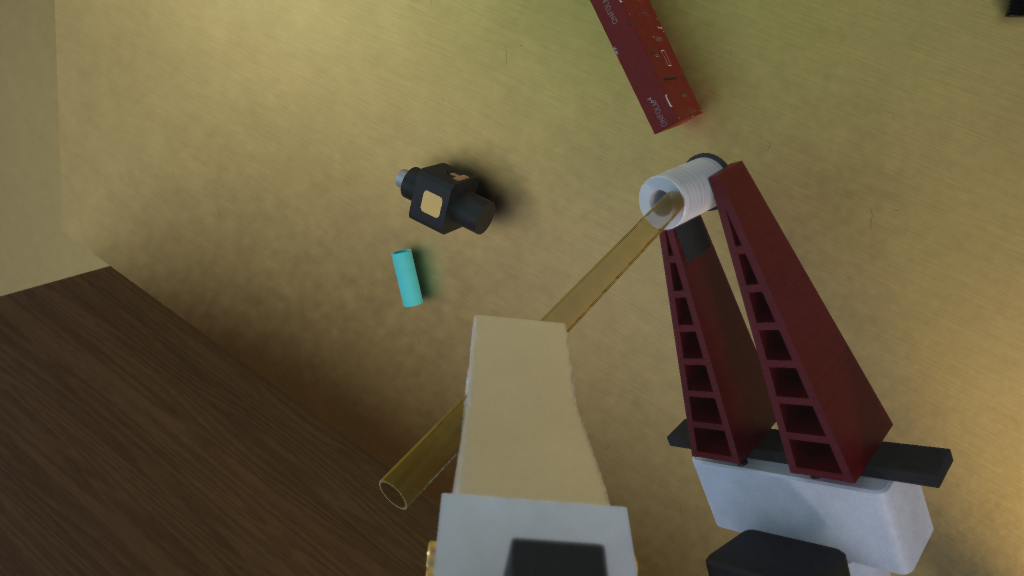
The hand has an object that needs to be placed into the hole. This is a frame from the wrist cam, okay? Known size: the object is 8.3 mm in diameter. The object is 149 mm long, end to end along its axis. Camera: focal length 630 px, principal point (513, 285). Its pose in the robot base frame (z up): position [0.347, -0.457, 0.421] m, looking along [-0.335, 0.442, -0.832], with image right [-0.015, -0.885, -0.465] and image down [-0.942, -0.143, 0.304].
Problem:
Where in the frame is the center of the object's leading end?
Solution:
(674, 201)
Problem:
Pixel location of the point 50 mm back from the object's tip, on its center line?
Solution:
(609, 268)
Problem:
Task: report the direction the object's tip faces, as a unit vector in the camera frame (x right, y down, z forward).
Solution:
[0.57, -0.51, 0.64]
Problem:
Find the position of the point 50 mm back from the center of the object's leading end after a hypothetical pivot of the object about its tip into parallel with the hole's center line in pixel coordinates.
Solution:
(586, 242)
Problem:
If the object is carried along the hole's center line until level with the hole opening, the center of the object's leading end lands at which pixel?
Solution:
(676, 200)
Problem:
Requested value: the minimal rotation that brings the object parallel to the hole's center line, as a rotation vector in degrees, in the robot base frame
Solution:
[-9, 8, -4]
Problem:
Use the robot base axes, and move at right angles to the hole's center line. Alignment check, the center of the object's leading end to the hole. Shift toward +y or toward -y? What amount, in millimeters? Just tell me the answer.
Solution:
+y, 6 mm
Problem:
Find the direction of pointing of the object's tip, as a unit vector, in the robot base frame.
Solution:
[0.26, -0.15, -0.95]
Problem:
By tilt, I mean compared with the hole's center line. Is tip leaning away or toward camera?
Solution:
away
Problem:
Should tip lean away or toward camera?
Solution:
toward
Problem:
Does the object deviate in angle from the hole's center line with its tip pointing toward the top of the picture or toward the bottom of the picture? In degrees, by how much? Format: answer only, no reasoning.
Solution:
Up, 12°
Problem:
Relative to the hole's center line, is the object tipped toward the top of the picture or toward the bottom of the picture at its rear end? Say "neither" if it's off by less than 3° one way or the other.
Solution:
Down
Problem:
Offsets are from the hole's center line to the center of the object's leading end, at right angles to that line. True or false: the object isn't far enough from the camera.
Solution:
True
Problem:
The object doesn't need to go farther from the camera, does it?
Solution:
Yes, it does.
